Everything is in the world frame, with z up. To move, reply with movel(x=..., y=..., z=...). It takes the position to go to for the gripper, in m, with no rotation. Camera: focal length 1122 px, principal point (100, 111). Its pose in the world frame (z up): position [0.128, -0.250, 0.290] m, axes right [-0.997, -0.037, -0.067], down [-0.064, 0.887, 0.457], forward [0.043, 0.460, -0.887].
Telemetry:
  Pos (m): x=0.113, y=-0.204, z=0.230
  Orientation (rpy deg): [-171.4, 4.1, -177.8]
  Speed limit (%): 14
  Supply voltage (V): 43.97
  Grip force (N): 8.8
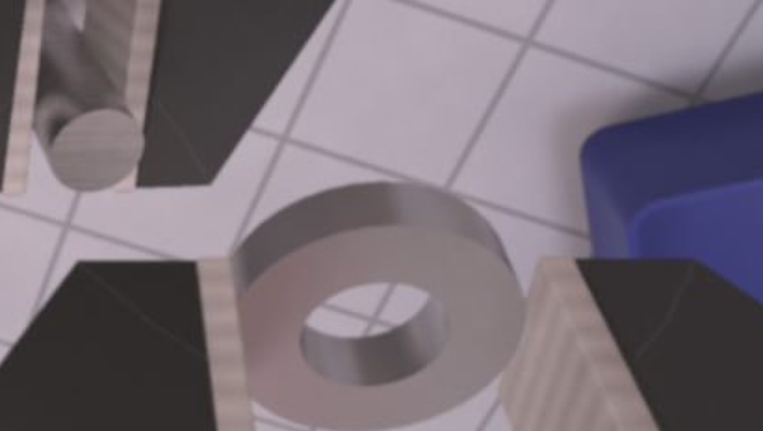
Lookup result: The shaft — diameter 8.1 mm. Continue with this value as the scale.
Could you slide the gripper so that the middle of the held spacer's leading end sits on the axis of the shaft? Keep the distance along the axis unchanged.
movel(x=0.124, y=-0.202, z=0.234)
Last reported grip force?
8.8 N
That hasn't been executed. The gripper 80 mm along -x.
movel(x=0.033, y=-0.204, z=0.230)
